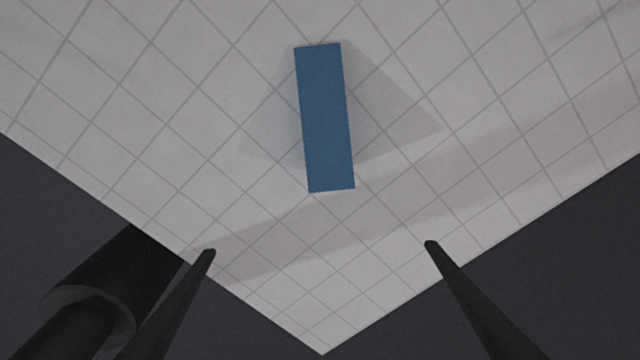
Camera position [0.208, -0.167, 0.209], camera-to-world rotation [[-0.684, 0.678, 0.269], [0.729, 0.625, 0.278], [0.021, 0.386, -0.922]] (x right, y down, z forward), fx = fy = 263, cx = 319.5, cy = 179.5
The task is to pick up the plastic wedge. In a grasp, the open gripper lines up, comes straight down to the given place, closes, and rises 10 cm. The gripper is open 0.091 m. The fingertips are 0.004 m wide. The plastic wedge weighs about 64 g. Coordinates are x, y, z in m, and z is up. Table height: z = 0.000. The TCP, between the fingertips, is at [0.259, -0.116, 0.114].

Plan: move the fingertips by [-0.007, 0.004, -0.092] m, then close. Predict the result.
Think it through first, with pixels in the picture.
Open fingertips: [267, 171] and [387, 167]
Their height above the table: 0.022 m
Way in: clear.
The fingers overlap it by 0.018 m from their tips.
Width at the pads: 0.032 m
Once gripped, the pads press on it head-on.
Weight: about 64 g
Center of mass: [325, 134], 0.025 m horizontally from the middle of where it's gripped
The pads can hold that.
Answer: It's held firmly, and lifts cleanly.
